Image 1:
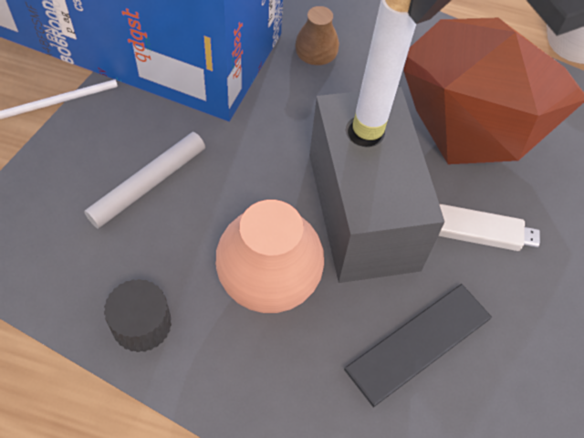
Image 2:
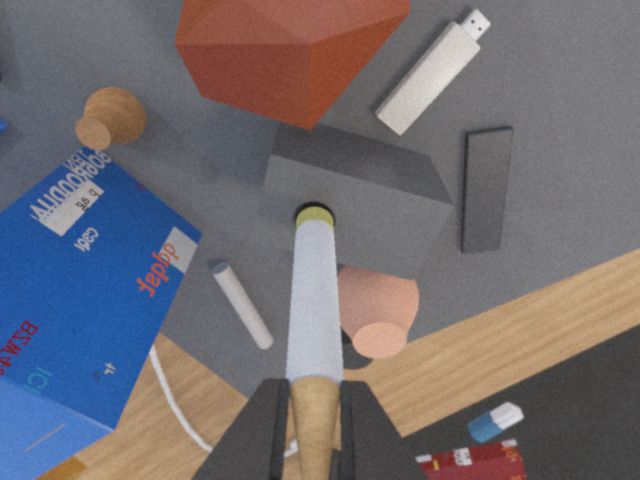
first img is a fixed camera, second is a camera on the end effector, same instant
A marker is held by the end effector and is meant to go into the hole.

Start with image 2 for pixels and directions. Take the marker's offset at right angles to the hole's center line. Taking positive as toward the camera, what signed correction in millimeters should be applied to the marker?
-0.9 mm

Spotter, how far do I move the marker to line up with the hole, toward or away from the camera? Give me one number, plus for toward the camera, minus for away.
-0.9 mm
